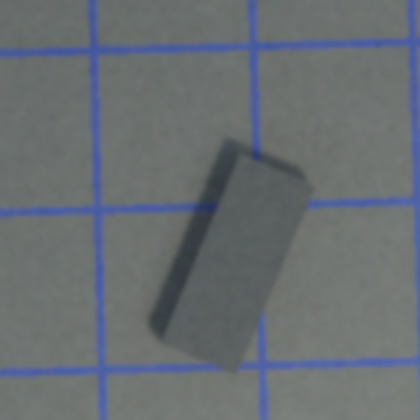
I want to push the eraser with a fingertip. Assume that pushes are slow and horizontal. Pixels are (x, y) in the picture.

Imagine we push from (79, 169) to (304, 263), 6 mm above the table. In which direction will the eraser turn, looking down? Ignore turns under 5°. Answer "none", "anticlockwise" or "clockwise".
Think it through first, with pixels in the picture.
In the picture, it goes mostly right.
The center of mass is at (238, 265).
The push's line passes above the center of mass.
Pushing right, above the center of mass, turns it clockwise.
Answer: clockwise
